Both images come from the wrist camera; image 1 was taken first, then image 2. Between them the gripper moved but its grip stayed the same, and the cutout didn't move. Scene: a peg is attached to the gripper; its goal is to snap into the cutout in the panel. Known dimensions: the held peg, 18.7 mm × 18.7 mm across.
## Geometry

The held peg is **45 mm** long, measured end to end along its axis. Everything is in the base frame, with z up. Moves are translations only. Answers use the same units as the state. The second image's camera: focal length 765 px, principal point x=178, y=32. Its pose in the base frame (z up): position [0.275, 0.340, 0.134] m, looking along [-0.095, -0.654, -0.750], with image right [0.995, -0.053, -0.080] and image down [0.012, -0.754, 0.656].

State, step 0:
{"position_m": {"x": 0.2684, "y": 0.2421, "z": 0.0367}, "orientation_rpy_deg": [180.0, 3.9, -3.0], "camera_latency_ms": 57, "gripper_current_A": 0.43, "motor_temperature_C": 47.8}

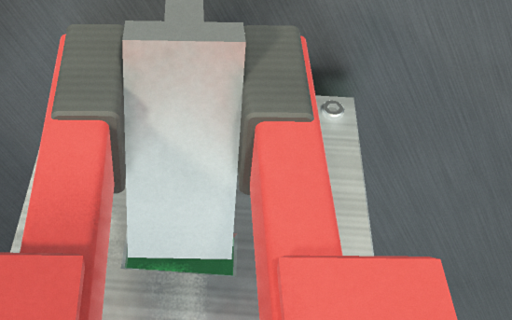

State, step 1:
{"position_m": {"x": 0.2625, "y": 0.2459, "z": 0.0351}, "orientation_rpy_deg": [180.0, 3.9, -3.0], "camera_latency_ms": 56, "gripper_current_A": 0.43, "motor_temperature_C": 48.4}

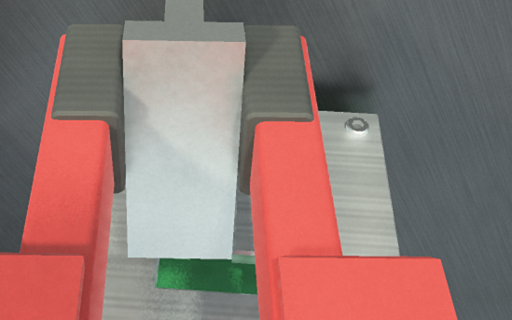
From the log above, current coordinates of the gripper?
{"x": 0.2625, "y": 0.2459, "z": 0.0351}
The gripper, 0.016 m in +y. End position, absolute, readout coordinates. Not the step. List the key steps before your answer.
Now at {"x": 0.2625, "y": 0.2459, "z": 0.0351}
Move by {"x": 0.0000, "y": 0.0160, "z": 0.0000}
x: 0.2625 + 0.0000 = 0.2625
y: 0.2459 + 0.0160 = 0.2619
z: 0.0351 + 0.0000 = 0.0351
Answer: {"x": 0.2625, "y": 0.2619, "z": 0.0351}
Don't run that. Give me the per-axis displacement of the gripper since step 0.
{"x": -0.0059, "y": 0.0038, "z": -0.0016}
